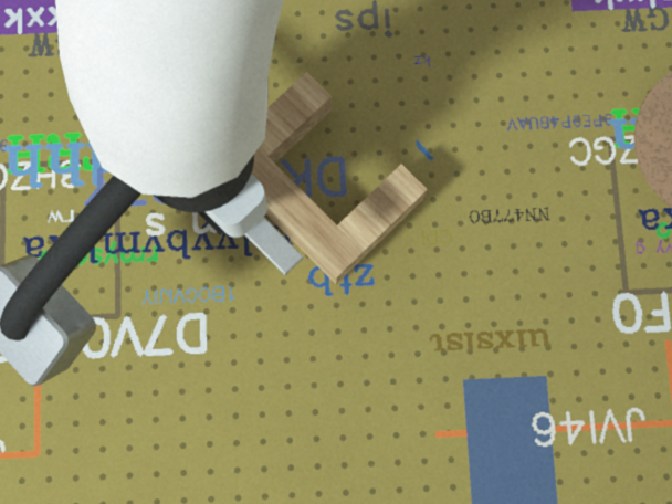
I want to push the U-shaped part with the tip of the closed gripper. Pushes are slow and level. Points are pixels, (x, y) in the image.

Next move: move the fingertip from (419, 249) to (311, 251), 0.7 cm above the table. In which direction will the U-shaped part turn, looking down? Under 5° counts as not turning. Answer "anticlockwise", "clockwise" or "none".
clockwise
